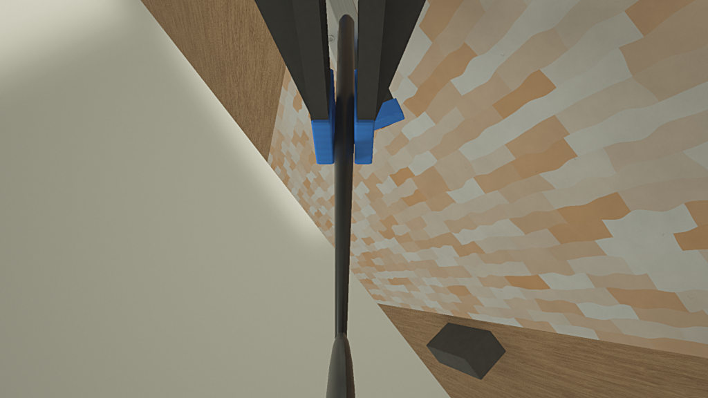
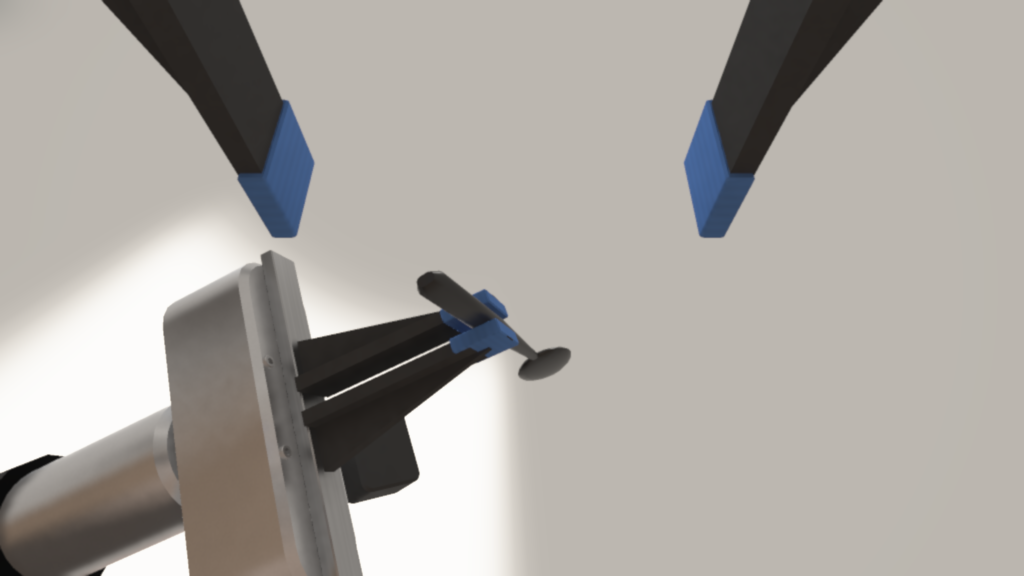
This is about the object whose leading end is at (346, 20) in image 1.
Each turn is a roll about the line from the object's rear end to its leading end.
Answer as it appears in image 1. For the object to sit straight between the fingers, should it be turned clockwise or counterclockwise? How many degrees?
Counterclockwise, 7°
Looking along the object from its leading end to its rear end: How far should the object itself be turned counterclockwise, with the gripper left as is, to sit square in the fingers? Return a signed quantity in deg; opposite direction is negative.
-7
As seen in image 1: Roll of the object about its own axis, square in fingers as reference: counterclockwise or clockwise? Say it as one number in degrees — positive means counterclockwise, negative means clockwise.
-7
